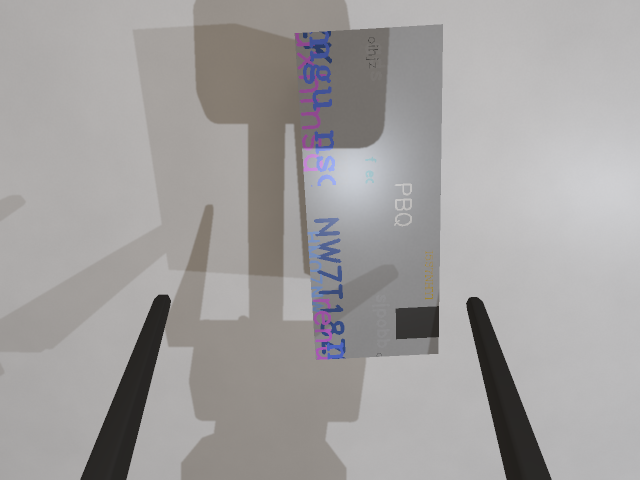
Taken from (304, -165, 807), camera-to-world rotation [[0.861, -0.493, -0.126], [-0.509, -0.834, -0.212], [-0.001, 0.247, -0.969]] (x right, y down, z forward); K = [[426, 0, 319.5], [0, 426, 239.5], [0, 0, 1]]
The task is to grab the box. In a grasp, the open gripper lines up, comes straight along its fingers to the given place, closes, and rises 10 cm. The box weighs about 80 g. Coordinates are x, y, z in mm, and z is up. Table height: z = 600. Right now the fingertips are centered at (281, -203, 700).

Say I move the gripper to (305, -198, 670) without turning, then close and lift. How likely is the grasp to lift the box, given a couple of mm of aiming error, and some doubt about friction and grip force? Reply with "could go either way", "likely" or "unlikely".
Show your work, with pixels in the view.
Open fingertips: (250, 218) and (494, 220)
Their height above the table: 70 mm
Way in: clear.
The fingers overlap it by 13 mm from their tips.
Width at the pads: 40 mm
Once gripped, the pads press on it about 5° from head-on.
Weight: about 80 g
Center of mass: (361, 190)
The pads can hold that.
Answer: likely

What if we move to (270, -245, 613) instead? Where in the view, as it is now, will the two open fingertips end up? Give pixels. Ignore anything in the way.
(262, 311) and (425, 312)

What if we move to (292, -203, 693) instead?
(208, 271) and (494, 274)
